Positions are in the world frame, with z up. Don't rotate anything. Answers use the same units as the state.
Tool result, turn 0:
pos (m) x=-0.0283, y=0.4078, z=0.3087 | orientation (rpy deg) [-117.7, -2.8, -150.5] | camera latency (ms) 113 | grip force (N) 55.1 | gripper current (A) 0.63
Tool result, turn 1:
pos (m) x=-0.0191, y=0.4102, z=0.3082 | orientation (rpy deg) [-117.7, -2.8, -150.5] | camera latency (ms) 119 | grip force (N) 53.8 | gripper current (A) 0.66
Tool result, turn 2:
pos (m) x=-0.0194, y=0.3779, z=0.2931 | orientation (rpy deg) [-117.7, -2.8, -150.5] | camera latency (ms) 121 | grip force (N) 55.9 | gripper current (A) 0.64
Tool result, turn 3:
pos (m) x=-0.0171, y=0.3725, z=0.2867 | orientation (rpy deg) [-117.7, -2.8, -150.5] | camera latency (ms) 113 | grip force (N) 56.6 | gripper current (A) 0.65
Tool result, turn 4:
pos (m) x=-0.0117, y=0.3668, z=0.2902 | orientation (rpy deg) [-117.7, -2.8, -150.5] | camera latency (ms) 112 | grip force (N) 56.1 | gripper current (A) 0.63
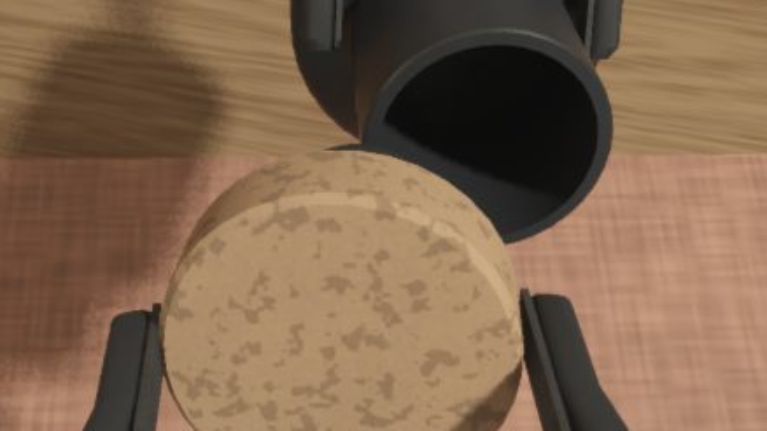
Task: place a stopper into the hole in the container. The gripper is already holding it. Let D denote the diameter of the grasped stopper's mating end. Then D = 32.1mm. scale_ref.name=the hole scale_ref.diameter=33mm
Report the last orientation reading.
[-117.7, -2.8, -150.5]
